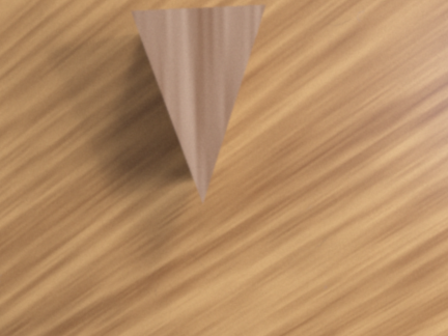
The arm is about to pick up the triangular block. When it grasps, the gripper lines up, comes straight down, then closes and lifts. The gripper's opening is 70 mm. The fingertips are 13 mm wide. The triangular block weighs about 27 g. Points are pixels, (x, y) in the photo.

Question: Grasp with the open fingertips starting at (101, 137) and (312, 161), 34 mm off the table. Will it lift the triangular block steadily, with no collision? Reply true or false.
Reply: true
